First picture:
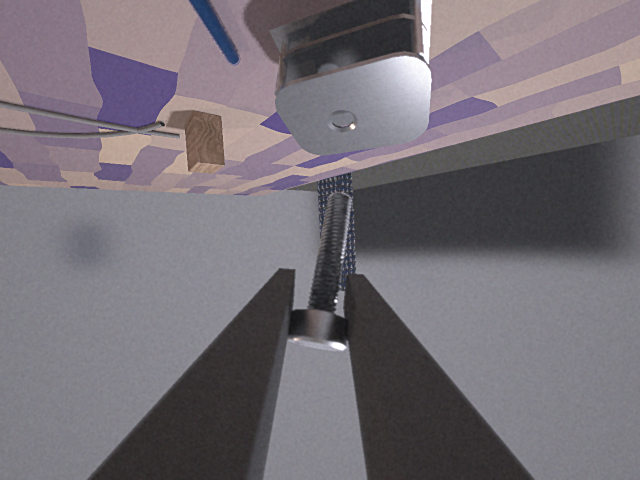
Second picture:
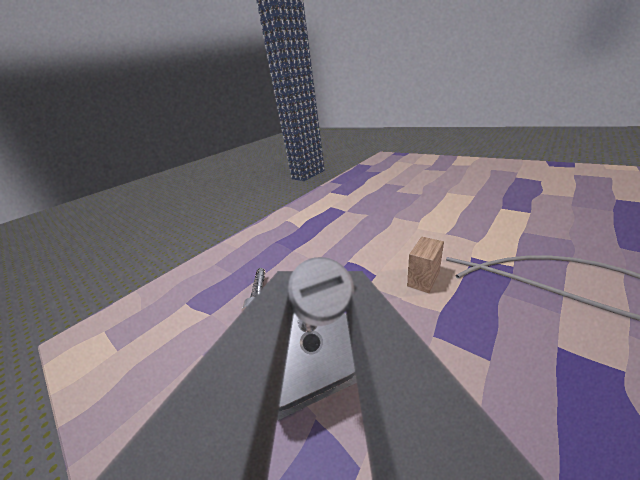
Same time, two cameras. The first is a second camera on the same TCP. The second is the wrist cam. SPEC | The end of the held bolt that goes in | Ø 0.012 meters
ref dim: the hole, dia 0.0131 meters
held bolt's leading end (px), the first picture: (340, 198)
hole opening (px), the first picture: (342, 121)
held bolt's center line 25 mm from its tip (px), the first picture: (332, 243)
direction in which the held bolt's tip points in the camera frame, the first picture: [0.17, -0.87, 0.46]
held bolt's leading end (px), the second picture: (307, 322)
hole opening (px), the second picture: (311, 342)
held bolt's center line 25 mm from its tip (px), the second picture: (311, 312)
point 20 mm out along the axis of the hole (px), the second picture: (310, 332)
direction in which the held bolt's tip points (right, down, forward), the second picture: [-0.11, 0.46, 0.88]
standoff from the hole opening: 49.0 mm
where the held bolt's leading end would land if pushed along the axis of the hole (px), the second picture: (310, 347)
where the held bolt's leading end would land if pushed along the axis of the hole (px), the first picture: (344, 116)
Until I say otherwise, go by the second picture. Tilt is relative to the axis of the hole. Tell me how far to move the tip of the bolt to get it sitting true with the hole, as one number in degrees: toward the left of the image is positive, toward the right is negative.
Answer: -5°
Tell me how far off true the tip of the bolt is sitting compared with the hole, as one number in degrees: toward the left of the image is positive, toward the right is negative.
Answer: 5°
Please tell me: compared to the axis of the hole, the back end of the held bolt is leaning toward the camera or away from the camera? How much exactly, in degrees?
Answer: 12 degrees toward
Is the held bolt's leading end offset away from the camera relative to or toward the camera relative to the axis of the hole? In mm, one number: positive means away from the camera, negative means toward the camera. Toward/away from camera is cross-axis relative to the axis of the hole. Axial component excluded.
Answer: -3.7
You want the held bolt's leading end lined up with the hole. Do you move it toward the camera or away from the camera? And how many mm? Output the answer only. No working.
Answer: 3.7 mm away
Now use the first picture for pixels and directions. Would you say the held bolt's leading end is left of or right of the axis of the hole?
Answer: right
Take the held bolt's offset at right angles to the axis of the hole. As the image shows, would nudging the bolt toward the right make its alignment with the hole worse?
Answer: Yes
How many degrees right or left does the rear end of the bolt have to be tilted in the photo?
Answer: 6° right.
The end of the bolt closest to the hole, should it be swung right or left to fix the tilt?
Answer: It should be swung left.
